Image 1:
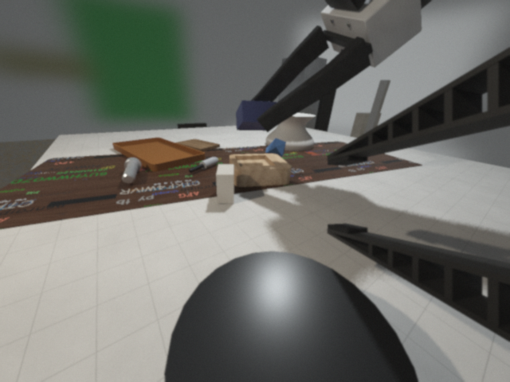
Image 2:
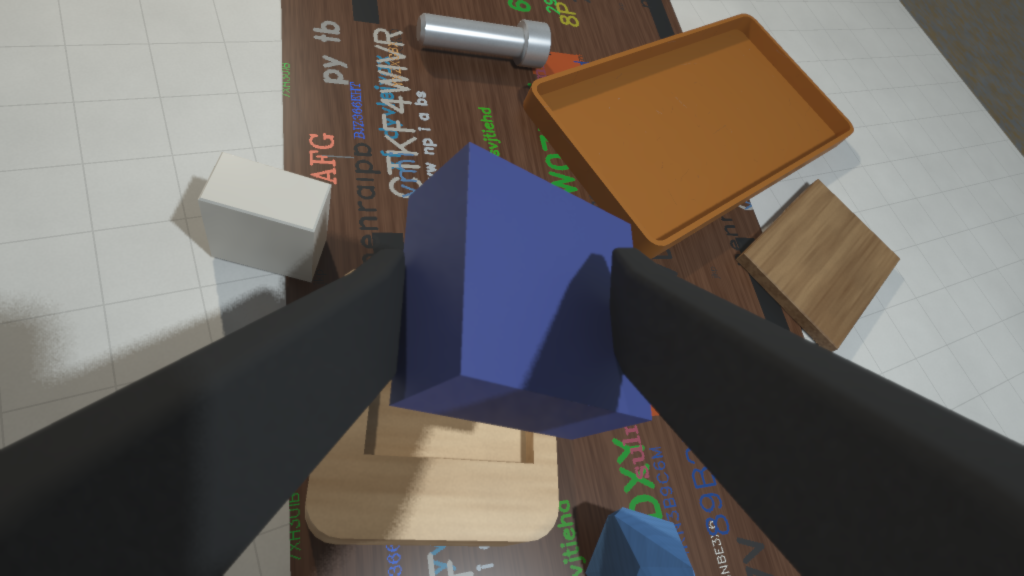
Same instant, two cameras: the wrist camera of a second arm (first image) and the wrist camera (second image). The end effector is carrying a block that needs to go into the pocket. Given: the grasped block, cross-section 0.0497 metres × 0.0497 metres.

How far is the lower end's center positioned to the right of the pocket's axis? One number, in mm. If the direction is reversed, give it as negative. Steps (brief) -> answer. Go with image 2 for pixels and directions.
Lower end at (491, 320), pocket at (455, 375)
Gap along the axis ≈ 47.9 mm
Pushed straight in, it lands at (447, 380)
Its miss has a component of 8.0 px to the left
Scale that way ≈ 3.18 px/mm
Offset = 8.0 / 3.18 = 2.5 mm
Final answer: -2.5
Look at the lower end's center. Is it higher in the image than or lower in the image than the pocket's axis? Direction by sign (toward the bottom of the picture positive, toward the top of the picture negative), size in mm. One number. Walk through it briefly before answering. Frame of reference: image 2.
Lower end at (491, 320), pocket at (455, 375)
Gap along the axis ≈ 47.9 mm
Pushed straight in, it lands at (447, 380)
Its miss has a component of 5.7 px toward the bottom of the picture
Scale that way ≈ 3.11 px/mm
Offset = 5.7 / 3.11 = 1.8 mm
Final answer: 1.8
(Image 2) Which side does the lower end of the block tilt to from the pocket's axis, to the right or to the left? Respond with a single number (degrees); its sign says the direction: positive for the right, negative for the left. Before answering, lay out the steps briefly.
Lower end at (491, 320)
20 mm back along its center line: (547, 291)
If it were straight, that would be at (518, 283)
The difference has a component of 31.7 px to the right
At about 4.47 px/mm, that's 31.7 / 4.47 = 7.1 mm
Its top leans asin(7.1 / 20) = 21° that way, so its lower end points to the left
Final answer: -21
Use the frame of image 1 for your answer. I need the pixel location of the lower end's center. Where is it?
(257, 126)
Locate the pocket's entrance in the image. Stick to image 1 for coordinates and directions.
(253, 160)
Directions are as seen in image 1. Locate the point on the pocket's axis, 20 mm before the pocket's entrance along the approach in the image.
(254, 146)
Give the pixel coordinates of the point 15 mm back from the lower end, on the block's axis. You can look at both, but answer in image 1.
(257, 115)
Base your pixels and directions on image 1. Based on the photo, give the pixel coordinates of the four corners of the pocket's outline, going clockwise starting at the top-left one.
(234, 155), (265, 155), (275, 165), (240, 166)
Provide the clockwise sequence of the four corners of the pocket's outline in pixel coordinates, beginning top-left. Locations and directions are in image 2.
(380, 291), (530, 311), (534, 463), (363, 454)
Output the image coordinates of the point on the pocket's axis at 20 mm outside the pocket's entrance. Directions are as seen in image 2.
(472, 353)
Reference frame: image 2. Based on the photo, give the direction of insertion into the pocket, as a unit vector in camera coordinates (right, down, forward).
[-0.31, 0.44, 0.84]
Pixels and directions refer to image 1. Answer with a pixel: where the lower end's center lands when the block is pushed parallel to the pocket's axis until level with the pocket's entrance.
(255, 160)
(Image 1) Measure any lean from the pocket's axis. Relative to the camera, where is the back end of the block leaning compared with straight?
Away from the camera
